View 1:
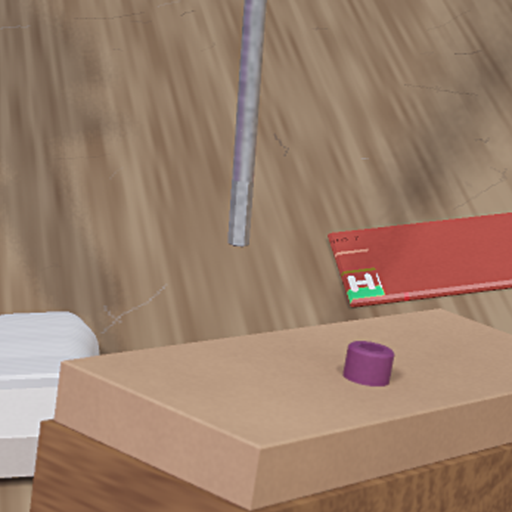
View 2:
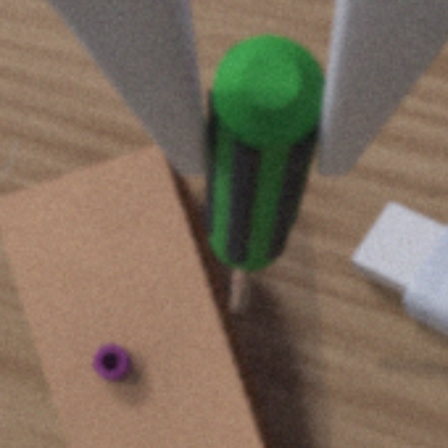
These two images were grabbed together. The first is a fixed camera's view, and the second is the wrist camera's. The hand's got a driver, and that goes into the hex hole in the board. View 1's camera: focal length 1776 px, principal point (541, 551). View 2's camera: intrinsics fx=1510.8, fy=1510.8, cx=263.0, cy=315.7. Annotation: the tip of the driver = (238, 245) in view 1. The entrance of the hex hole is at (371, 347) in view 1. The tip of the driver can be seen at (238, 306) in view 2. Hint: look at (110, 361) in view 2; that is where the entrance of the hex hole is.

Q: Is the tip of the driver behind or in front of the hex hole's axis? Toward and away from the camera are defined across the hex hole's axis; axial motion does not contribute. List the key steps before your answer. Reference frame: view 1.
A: Tip at (238, 245), hex hole at (371, 347)
Gap along the axis ≈ 8.0 mm
Pushed straight in, it lands at (230, 294)
Its miss has a component of 26.4 px away from the viewer
Scale that way ≈ 1.64 px/mm
Offset = 26.4 / 1.64 = 16.1 mm
Answer: Behind

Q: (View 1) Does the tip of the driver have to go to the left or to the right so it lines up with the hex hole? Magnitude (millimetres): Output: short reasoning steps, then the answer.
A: Tip at (238, 245), hex hole at (371, 347)
Gap along the axis ≈ 8.0 mm
Pushed straight in, it lands at (230, 294)
Its miss has a component of 147.8 px to the left
Scale that way ≈ 6.57 px/mm
Offset = 147.8 / 6.57 = 22.5 mm
Answer: Right, 22.5 mm

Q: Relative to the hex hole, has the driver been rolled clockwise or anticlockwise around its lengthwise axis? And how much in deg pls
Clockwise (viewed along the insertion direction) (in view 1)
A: Unclear from this view: probably between 46° clockwise and 14° clockwise. I'd look again from closer, or from another side.

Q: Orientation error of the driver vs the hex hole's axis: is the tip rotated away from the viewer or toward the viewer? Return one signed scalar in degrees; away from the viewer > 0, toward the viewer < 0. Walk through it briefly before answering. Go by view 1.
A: If it were straight, the driver would be seen about 77° from end-on
It's seen about 81° from end-on
Its back end leans 81 - 77 = 4° away from the viewer, so its tip points toward the viewer
Answer: -4

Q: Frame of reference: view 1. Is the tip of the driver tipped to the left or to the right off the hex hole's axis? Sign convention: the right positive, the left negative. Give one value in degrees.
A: 5

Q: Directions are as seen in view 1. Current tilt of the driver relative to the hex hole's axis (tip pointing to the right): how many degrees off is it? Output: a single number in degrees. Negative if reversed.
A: 5

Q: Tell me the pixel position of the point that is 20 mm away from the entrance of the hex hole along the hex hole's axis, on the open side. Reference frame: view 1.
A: (395, 217)

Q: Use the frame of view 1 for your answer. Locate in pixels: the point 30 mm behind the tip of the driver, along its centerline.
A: (252, 46)

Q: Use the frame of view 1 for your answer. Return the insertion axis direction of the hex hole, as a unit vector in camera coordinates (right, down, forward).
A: [-0.21, 0.91, 0.35]

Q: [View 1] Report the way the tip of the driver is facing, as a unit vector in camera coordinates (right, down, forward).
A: [-0.12, 0.95, 0.30]

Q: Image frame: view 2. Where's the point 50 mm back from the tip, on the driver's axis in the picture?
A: (246, 252)

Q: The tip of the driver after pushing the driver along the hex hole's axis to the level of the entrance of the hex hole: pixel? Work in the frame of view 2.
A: (241, 311)

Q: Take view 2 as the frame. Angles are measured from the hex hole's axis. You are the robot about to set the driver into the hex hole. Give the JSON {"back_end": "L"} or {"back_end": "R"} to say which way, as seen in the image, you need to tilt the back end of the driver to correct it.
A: {"back_end": "L"}

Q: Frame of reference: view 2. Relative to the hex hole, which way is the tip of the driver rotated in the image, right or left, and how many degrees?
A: Left, 5 degrees
